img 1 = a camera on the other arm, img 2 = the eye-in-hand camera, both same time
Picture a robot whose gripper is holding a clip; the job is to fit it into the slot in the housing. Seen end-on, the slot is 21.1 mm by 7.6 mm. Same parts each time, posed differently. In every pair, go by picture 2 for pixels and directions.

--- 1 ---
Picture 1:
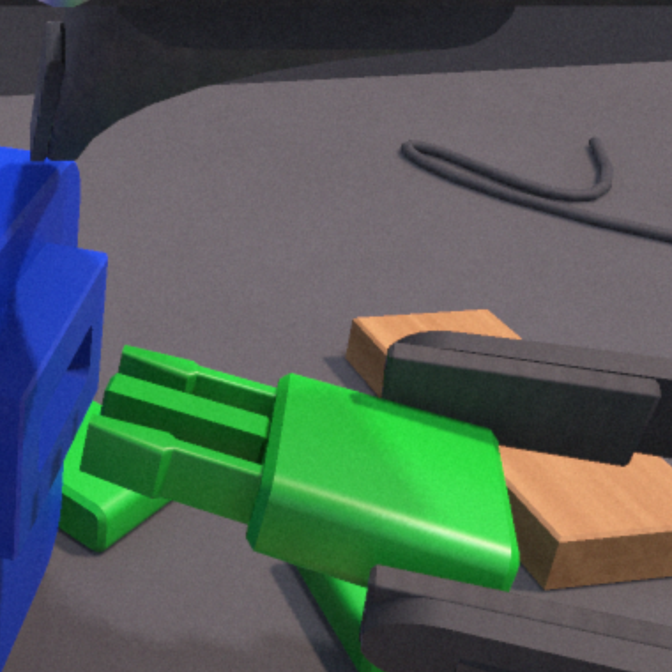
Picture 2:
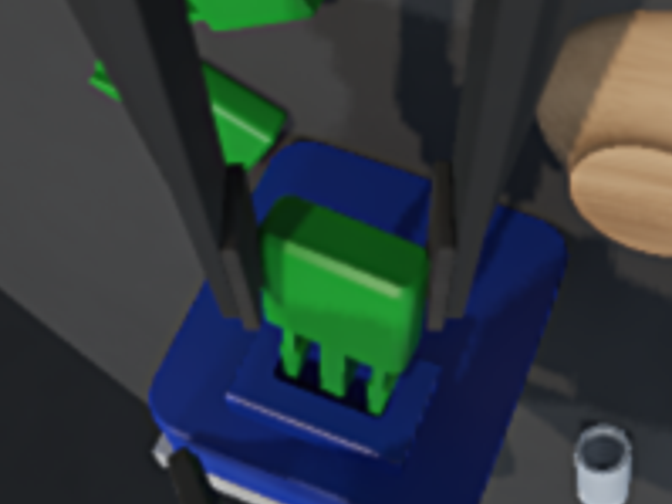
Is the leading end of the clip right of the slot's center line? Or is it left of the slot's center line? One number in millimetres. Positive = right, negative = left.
1
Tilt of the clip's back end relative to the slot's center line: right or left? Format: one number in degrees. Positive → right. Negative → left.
2
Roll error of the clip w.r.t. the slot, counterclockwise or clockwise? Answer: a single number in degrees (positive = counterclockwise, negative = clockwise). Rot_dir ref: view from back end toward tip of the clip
-3
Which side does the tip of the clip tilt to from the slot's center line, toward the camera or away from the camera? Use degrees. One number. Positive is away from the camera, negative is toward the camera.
-5
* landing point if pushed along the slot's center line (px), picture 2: (340, 388)
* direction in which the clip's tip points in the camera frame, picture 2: [-0.04, 0.47, 0.88]

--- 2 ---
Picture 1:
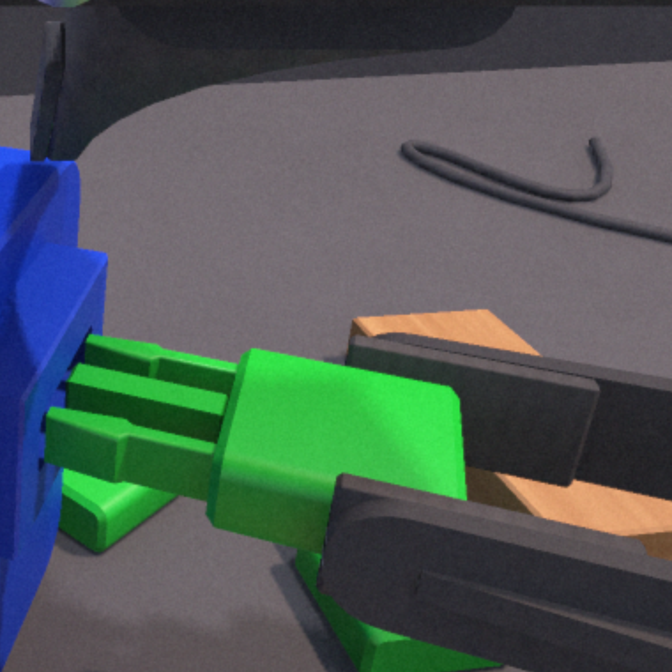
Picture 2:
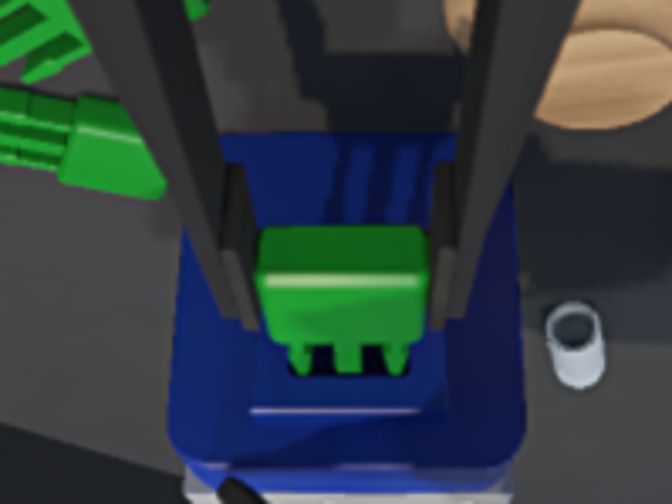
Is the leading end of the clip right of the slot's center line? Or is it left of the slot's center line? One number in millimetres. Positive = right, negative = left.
0
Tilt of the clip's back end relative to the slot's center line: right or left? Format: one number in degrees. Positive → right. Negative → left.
0
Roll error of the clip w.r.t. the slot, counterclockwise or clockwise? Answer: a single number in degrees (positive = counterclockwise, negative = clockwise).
0
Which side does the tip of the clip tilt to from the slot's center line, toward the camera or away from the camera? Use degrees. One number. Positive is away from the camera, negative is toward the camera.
0
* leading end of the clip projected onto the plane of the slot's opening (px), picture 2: (349, 356)
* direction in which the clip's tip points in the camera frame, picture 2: [0.00, 0.33, 0.94]

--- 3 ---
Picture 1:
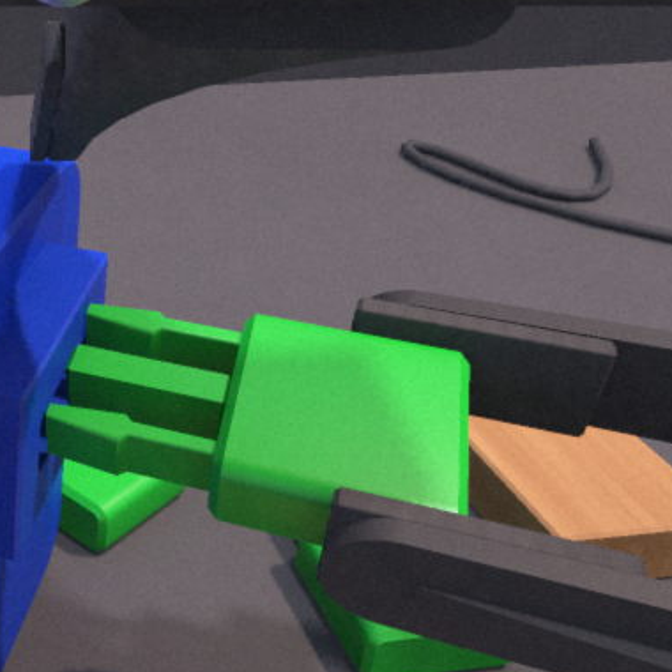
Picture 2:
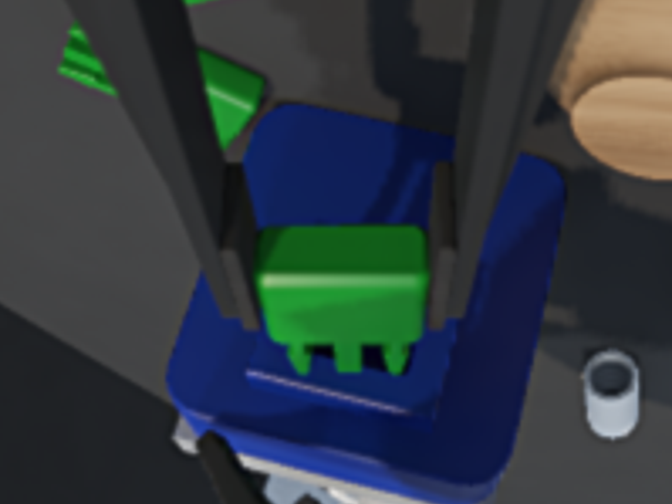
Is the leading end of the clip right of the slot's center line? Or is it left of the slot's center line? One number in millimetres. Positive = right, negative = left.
-1
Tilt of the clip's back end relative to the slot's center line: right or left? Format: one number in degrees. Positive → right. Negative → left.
0
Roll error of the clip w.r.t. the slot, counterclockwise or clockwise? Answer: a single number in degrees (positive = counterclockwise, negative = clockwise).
15
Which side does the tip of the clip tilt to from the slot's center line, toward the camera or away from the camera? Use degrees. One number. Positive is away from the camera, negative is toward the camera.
0
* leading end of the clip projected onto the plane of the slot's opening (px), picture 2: (349, 356)
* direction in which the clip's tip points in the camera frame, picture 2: [0.00, 0.33, 0.94]

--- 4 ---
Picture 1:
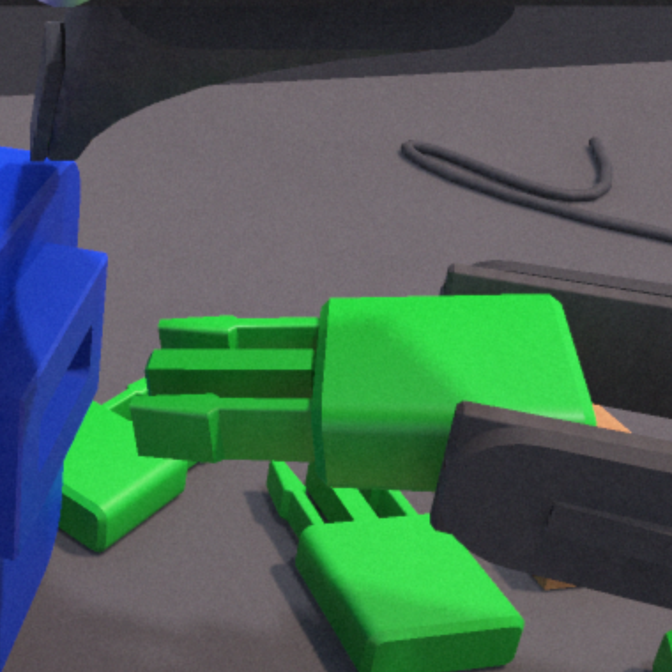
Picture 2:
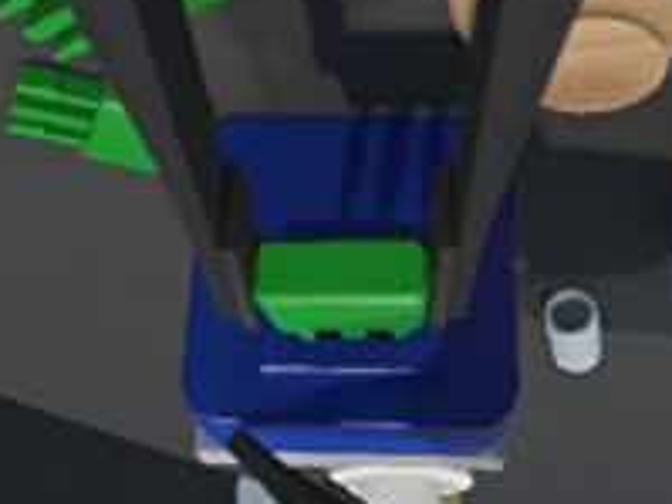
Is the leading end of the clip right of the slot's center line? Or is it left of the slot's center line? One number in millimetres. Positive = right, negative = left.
0
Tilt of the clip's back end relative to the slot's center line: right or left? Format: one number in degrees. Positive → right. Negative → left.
-2
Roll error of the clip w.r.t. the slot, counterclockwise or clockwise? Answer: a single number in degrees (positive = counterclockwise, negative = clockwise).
1
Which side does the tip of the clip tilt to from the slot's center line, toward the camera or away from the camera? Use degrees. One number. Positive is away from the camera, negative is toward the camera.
12
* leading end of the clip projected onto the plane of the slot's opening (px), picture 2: (355, 340)
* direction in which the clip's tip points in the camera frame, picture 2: [0.03, 0.12, 0.99]

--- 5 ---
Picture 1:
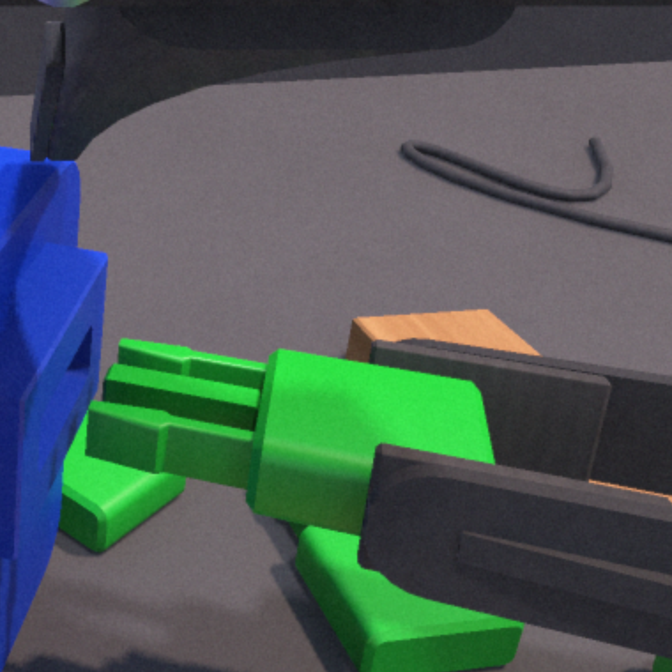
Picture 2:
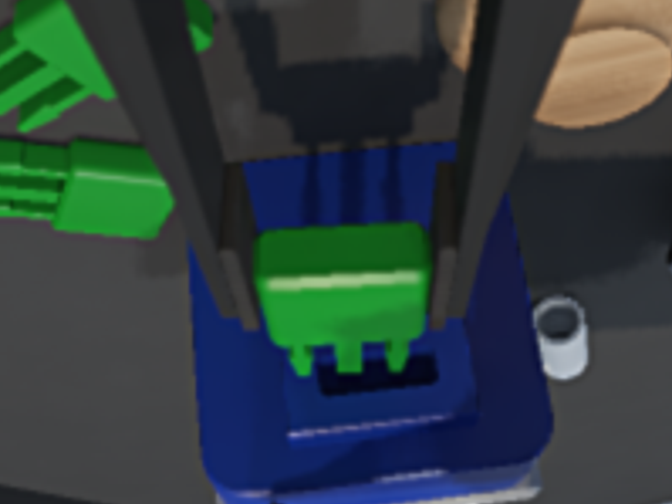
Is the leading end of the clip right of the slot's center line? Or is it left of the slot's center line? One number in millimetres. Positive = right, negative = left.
-5
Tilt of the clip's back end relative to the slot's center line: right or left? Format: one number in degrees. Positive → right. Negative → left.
-1
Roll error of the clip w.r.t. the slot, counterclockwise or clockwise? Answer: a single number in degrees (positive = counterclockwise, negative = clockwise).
-4
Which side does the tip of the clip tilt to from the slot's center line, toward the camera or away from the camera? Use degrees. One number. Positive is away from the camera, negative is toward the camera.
1
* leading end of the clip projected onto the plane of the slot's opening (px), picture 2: (349, 362)
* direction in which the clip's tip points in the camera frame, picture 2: [0.00, 0.33, 0.94]
